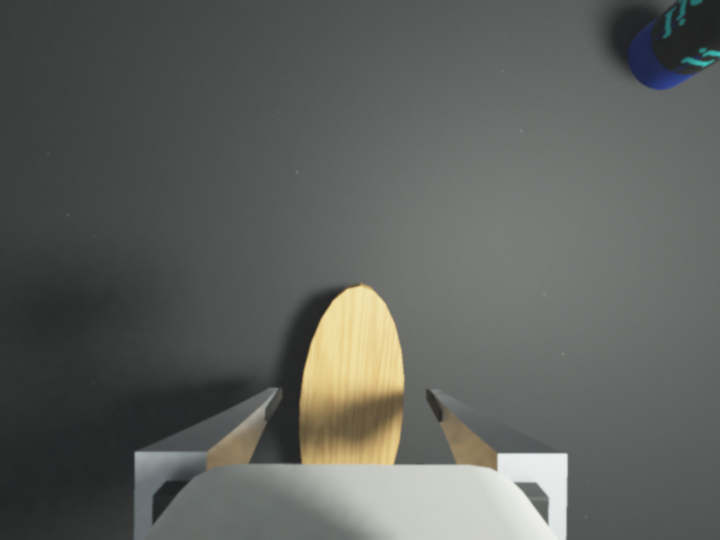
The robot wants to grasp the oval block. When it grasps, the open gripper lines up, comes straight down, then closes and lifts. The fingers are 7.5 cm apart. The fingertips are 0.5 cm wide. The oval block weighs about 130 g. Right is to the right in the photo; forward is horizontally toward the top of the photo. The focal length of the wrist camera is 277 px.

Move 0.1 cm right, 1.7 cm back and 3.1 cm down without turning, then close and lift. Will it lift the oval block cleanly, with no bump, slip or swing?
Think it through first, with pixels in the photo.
Open fingertips: [296, 397] and [414, 398]
Their height above the table: 1.5 cm
Way in: clear.
The fingers overlap it by 2.1 cm from their tips.
Width at the pads: 5.6 cm
Once gripped, the pads press on it head-on.
Weight: about 130 g
Center of mass: [352, 392], 0.5 cm horizontally from the middle of where it's gripped
The pads can hold that.
Answer: Yes
